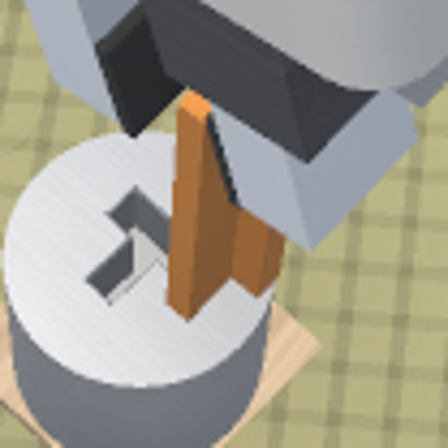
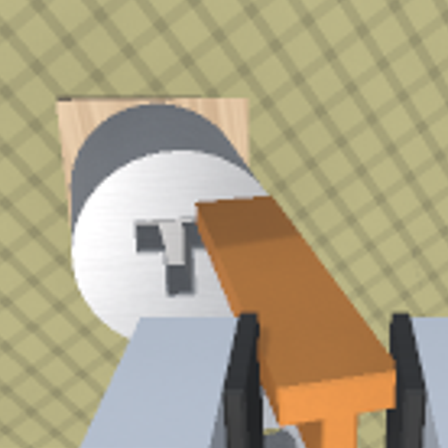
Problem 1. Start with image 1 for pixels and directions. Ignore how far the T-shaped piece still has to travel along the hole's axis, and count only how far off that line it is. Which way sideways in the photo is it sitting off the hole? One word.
right

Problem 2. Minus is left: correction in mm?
-11.3 mm

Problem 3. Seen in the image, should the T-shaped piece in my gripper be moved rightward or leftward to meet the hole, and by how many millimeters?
Leftward, 11.3 mm

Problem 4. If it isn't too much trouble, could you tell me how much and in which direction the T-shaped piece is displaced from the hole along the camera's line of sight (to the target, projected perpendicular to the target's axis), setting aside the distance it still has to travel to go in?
3.8 mm toward the camera

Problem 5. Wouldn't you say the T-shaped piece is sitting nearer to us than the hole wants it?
Yes
